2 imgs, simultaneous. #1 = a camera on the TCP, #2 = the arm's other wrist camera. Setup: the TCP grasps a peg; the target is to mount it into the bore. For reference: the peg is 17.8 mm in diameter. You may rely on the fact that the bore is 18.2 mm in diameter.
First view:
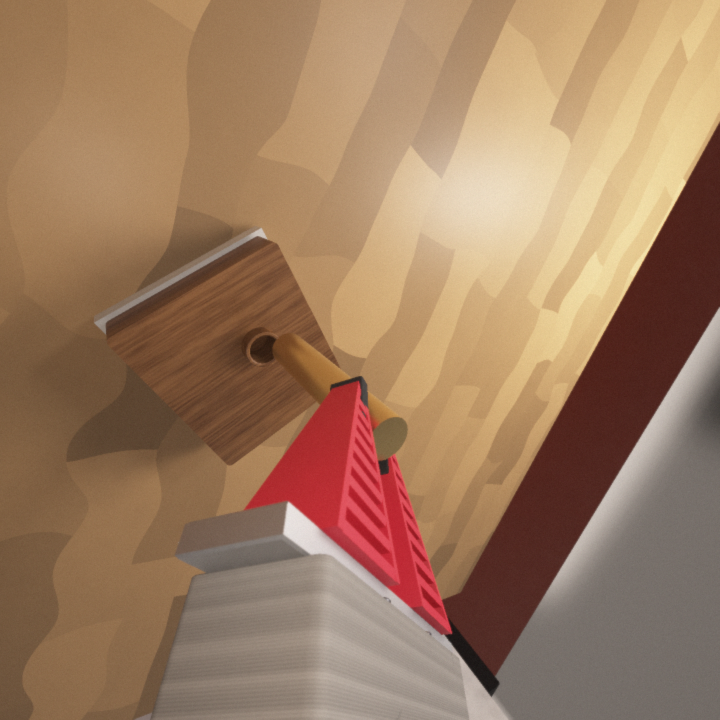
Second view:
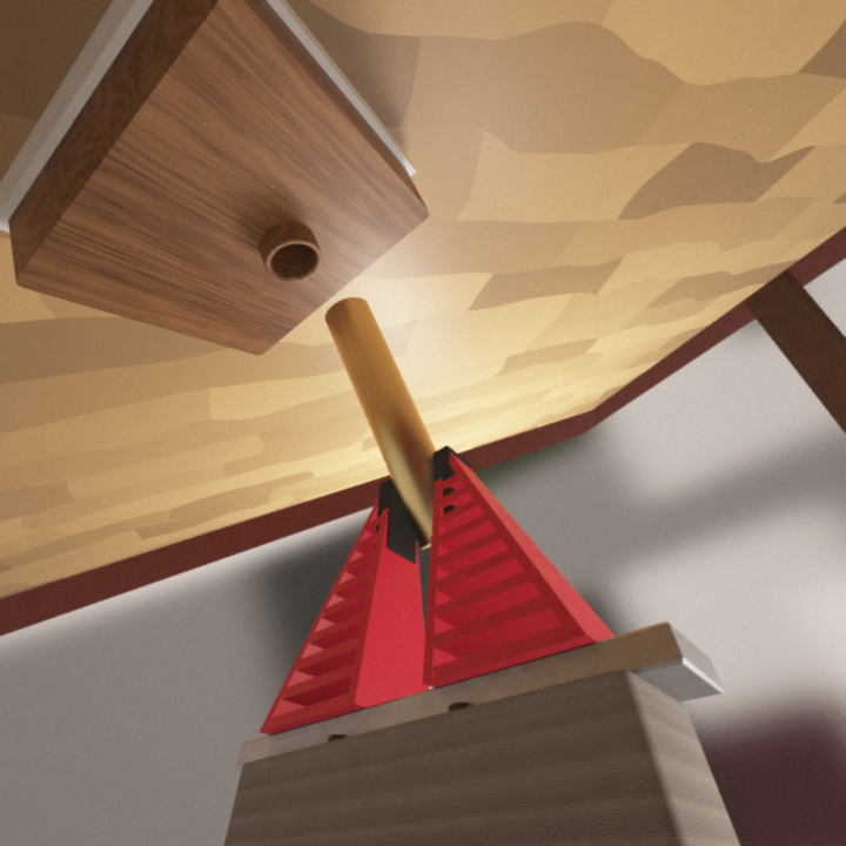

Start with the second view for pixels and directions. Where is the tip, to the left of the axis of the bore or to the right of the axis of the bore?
right

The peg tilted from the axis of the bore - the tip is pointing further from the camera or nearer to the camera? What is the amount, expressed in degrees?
1 degree further

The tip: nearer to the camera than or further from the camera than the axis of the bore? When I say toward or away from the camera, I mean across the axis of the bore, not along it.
further

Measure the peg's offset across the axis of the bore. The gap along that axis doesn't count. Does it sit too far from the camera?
Yes.
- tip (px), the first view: [288, 348]
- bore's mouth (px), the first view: [265, 350]
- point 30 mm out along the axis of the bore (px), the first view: [284, 370]
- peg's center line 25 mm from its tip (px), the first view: [307, 366]
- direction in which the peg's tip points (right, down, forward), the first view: [-0.53, -0.37, 0.76]
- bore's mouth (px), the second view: [294, 263]
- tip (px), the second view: [347, 313]
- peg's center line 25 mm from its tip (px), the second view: [370, 366]
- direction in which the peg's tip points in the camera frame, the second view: [-0.40, -0.86, 0.31]
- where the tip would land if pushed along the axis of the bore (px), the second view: [324, 258]
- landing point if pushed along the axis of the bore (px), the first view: [269, 331]

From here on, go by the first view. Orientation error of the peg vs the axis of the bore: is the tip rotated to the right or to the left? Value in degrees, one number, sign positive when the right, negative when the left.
1

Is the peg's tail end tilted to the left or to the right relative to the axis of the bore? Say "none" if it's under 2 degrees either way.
none

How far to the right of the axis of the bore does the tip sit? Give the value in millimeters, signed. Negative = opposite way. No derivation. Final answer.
4.3

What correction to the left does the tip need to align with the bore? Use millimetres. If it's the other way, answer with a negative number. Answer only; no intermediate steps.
4.3

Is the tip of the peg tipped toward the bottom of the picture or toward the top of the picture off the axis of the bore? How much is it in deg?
1 degree down

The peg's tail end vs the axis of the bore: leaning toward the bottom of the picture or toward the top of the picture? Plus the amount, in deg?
1 degree up
